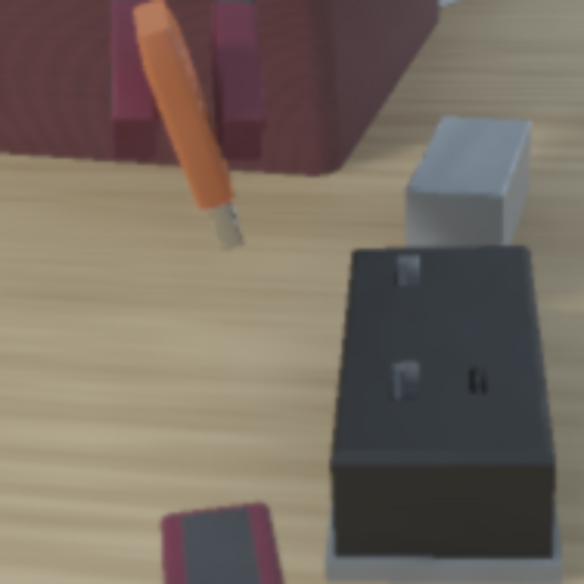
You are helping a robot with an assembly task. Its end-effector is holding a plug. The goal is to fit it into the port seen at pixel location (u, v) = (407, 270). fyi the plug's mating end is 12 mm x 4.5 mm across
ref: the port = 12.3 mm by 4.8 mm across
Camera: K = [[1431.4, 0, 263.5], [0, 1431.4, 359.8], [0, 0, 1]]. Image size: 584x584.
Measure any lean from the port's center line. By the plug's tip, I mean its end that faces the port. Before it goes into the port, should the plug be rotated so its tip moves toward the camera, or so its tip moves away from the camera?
It should be rotated so its tip moves toward the camera.
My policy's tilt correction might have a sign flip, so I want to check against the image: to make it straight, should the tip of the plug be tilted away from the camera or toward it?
The tip should be tilted toward the camera.
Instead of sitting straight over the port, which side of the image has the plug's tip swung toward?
Right
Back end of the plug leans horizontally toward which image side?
Left
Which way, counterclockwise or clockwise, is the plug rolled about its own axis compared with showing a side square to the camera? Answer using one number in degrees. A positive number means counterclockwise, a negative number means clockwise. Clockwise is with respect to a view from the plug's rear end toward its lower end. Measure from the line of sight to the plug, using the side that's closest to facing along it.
-4.3
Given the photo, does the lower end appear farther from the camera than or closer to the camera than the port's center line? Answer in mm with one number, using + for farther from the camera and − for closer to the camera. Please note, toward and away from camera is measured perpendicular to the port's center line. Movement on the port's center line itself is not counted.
6
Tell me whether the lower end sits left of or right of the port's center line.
Left
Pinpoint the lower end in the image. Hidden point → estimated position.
(230, 233)
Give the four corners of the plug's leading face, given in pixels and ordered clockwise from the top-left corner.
(217, 221), (237, 214), (245, 246), (223, 253)
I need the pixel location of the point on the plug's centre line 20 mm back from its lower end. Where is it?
(200, 152)
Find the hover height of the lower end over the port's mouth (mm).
8
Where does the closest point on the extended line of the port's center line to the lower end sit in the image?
(406, 235)
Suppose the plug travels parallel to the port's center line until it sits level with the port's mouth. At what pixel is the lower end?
(234, 268)
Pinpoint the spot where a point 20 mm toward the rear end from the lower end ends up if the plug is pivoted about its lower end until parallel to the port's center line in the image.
(222, 142)
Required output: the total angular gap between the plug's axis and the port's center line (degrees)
14.5
